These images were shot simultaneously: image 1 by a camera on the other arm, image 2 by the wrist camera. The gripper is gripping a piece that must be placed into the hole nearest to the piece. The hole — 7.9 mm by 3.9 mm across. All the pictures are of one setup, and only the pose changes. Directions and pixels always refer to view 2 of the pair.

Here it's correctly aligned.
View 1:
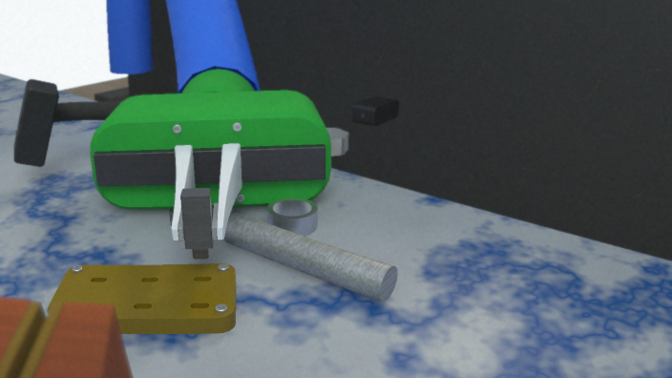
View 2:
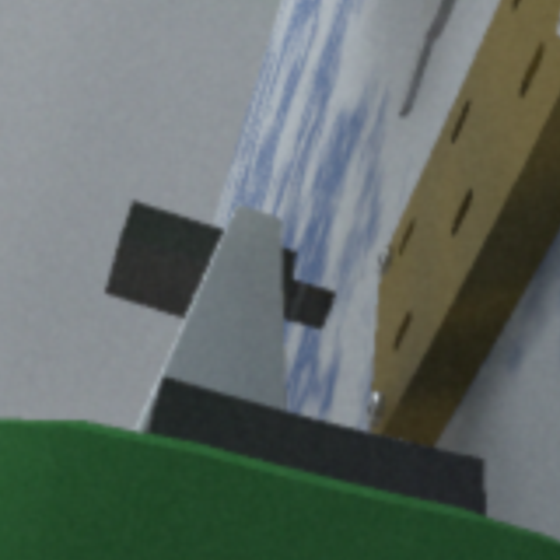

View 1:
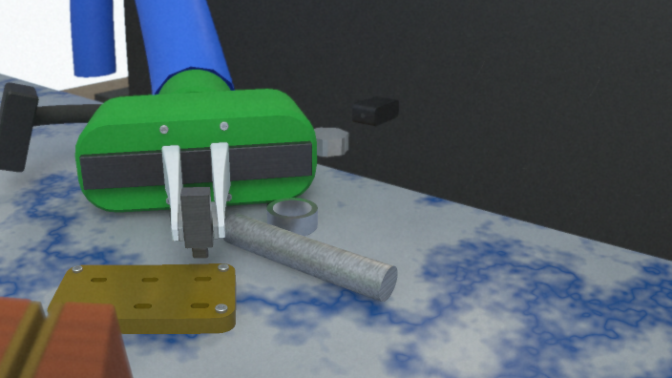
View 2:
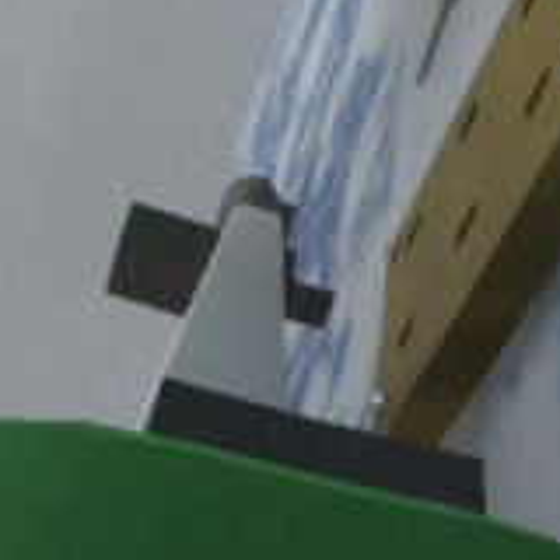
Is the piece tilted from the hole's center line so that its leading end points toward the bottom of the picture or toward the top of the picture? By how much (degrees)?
0 degrees
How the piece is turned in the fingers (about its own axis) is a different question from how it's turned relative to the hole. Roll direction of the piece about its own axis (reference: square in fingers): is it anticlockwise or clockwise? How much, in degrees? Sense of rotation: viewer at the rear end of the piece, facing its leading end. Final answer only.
Clockwise, 5 degrees
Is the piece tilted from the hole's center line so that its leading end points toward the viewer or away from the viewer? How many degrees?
0 degrees
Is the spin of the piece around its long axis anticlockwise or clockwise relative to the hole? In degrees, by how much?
0 degrees
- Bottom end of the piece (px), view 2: (328, 311)
